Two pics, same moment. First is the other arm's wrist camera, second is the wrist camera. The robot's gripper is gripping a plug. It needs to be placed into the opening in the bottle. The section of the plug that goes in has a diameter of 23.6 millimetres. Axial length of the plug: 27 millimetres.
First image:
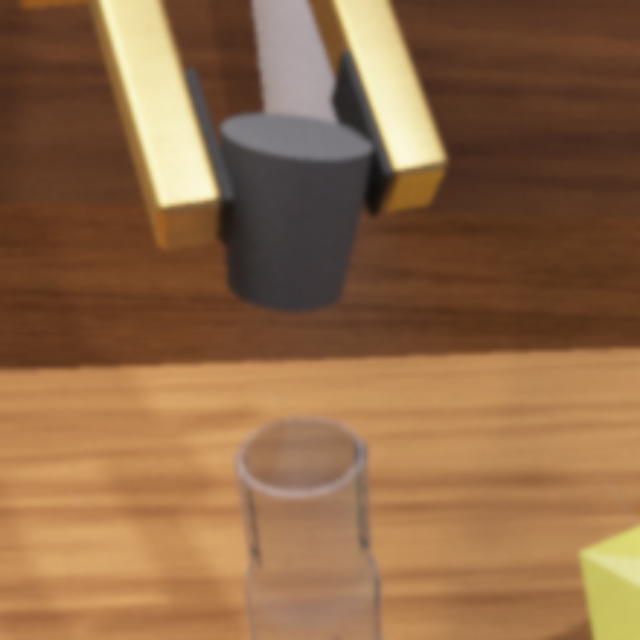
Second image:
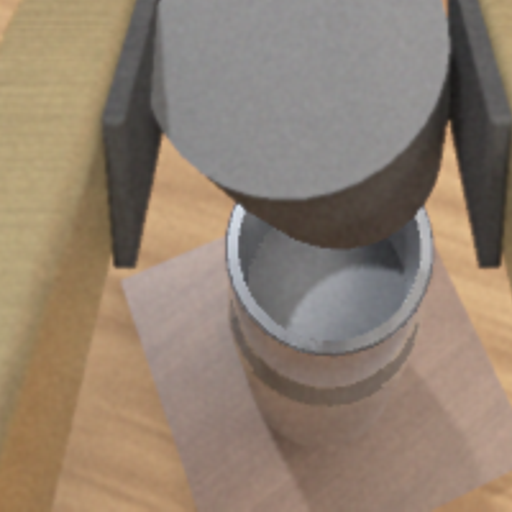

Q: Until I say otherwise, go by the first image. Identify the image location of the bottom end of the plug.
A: (285, 286)

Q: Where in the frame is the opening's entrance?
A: (301, 453)

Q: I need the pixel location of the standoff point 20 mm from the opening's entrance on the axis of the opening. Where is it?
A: (294, 371)

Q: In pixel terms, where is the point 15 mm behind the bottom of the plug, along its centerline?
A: (291, 206)

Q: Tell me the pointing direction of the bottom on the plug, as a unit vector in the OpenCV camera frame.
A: [-0.14, 0.82, 0.55]

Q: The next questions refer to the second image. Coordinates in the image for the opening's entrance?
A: (329, 244)

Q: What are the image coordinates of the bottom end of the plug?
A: (340, 145)

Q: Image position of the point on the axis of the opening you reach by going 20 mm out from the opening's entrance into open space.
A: (332, 202)

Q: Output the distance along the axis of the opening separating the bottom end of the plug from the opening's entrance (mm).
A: 39

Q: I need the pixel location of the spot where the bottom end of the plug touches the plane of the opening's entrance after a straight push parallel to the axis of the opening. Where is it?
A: (333, 237)

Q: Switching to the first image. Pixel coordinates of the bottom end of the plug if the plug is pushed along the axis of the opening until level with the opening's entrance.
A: (300, 456)

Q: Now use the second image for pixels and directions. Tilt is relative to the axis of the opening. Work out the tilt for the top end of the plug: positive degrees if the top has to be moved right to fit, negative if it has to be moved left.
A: +10°

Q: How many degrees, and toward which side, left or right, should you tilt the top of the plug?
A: 10 degrees, right

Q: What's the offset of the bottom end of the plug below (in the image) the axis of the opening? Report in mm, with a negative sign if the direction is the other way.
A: -1

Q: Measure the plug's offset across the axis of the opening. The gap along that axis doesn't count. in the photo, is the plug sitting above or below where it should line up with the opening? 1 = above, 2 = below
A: 1

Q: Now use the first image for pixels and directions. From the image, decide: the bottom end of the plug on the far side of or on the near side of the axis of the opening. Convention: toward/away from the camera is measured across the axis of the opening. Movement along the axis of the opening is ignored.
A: near side
